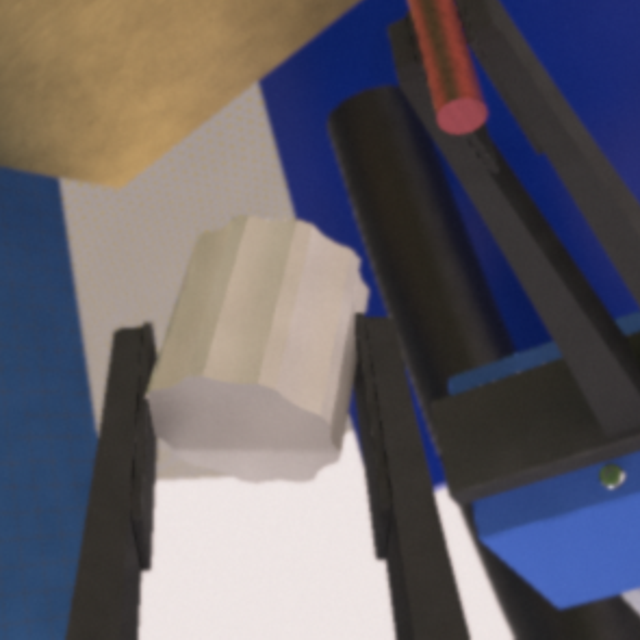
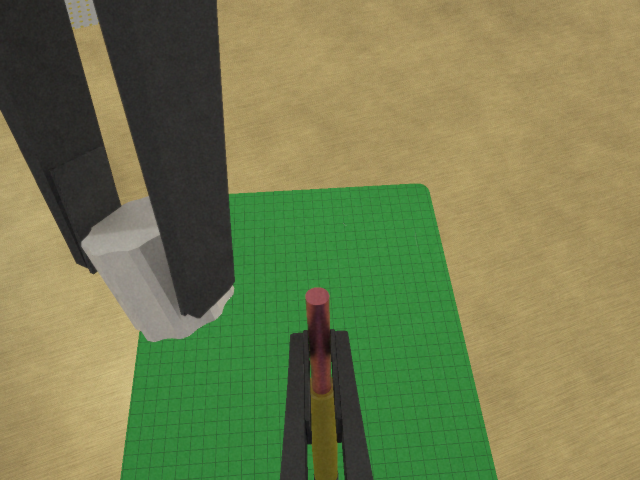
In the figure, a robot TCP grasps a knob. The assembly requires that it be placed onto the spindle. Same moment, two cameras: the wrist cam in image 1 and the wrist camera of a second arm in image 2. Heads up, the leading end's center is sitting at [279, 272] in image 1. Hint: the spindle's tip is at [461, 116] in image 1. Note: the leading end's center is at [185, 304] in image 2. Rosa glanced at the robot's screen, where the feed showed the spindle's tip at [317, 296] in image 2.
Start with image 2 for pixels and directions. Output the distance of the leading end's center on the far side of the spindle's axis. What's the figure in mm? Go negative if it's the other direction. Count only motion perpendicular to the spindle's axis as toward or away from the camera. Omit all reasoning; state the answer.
-0.3
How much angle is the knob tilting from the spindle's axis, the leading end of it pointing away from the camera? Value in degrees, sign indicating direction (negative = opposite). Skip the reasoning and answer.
-9.4
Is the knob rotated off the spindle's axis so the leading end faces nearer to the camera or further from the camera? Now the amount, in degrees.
Nearer, 9.4 degrees
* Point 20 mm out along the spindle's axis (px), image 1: [495, 242]
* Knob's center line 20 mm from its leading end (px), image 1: [247, 404]
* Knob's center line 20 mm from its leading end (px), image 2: [147, 235]
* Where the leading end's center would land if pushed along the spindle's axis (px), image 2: [191, 322]
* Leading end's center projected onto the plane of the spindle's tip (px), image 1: [276, 235]
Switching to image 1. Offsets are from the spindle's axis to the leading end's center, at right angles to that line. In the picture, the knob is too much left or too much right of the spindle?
Too much left
